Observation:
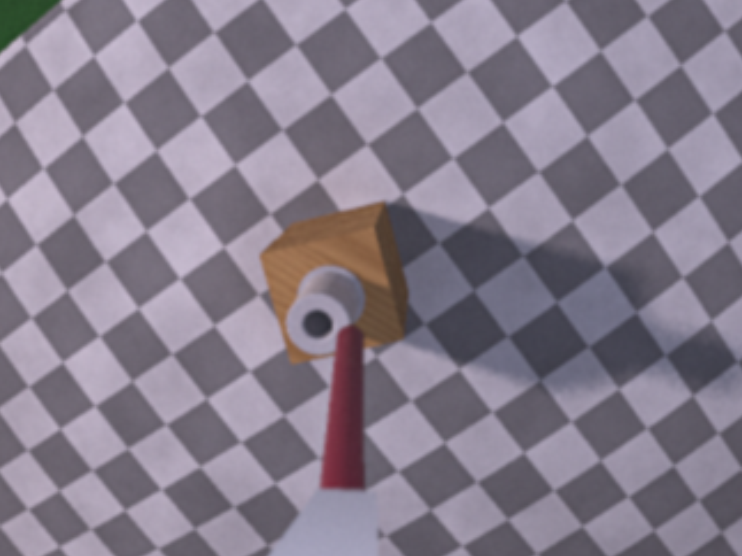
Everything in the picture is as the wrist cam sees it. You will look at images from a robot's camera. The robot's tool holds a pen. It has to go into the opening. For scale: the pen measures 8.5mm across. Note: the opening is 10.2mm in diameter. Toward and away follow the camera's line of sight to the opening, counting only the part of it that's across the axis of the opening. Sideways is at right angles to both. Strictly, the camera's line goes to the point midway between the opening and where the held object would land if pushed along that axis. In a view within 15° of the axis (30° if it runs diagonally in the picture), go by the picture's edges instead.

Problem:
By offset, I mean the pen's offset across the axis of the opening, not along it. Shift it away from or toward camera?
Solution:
Away
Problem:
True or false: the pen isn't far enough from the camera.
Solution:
True
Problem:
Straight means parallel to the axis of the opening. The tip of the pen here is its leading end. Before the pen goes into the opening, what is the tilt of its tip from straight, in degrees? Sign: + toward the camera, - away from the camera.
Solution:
-2.8°
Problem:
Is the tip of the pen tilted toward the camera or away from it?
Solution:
away
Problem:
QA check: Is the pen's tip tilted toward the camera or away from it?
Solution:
The tip is tilted 2.8° away from the camera.
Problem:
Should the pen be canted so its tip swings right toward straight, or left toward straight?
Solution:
Right
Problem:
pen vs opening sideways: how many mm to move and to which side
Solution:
9.9 mm, left
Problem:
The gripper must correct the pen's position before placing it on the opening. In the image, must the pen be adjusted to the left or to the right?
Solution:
To the left
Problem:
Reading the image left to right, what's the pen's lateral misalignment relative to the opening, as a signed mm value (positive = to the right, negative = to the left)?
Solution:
+9.9 mm
